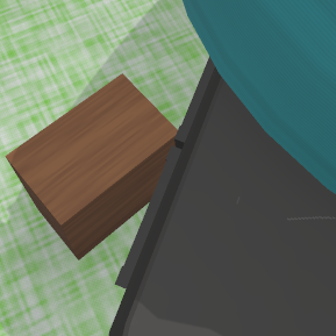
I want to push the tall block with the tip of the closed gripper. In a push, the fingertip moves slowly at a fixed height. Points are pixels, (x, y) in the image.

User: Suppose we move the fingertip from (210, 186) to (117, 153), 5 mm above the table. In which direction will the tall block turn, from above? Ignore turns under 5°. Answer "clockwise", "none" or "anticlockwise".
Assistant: anticlockwise
